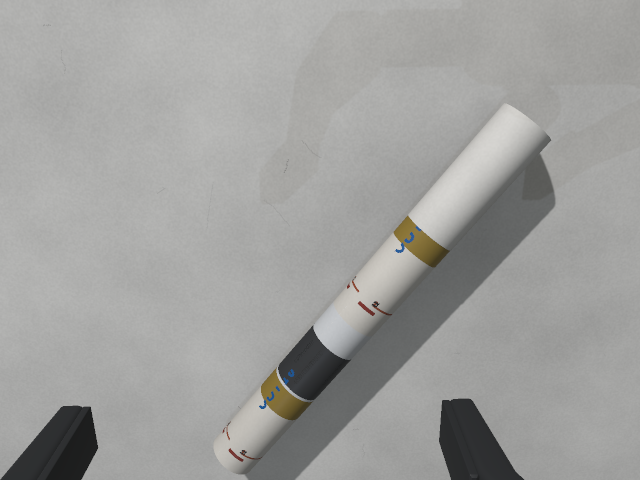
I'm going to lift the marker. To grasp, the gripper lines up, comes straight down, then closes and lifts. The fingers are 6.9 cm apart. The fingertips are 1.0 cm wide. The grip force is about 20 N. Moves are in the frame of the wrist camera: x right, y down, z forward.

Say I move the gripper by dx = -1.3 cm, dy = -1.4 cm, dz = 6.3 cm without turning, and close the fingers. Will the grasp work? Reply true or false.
false

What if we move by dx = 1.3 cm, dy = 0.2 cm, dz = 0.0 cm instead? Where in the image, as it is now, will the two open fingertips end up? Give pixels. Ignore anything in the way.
[161, 434] and [506, 428]

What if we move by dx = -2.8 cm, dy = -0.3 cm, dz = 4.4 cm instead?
[61, 361] and [306, 357]
